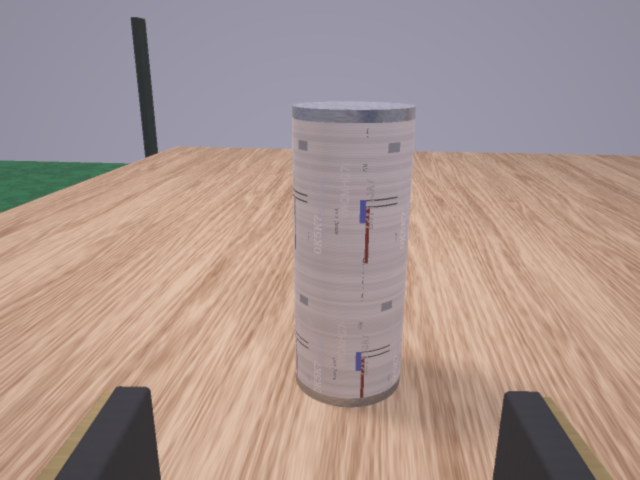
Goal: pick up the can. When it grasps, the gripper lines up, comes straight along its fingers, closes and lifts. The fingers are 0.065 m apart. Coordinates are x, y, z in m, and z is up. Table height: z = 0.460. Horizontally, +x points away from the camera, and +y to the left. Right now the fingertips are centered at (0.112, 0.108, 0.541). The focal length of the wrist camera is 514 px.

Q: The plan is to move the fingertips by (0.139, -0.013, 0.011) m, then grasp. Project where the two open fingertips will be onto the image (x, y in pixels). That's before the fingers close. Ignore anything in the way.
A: (278, 204) and (425, 205)

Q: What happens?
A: It's held firmly, and lifts cleanly.
